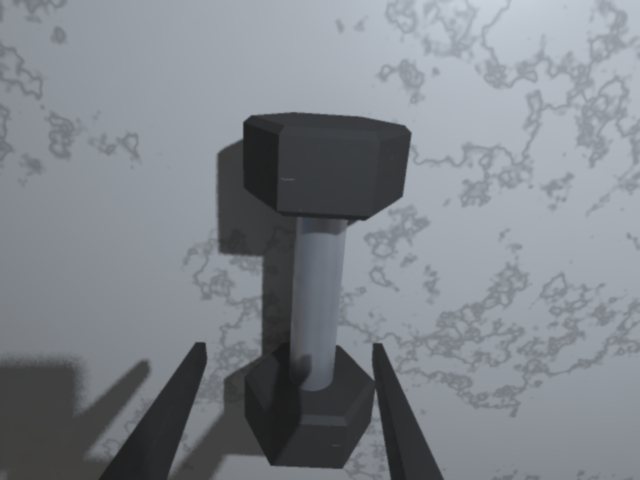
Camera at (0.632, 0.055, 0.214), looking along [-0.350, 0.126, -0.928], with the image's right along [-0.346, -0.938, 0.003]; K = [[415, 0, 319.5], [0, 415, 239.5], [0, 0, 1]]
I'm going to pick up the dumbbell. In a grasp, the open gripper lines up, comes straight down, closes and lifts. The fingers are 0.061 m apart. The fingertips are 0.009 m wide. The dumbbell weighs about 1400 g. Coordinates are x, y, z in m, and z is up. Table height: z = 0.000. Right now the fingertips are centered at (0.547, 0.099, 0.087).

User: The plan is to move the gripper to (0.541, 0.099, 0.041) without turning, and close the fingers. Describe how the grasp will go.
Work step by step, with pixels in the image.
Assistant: Open fingertips: (235, 300) and (363, 301)
Their height above the table: 0.041 m
Way in: clear.
The fingers overlap it by 0.003 m from their tips.
They meet a corner or a slope.
That's too steep for friction to hold.
Answer: It slips out of the fingers as they lift.

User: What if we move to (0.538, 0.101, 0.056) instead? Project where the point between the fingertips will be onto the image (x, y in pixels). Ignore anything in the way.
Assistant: (295, 324)

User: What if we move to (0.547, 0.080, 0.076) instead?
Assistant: (334, 320)
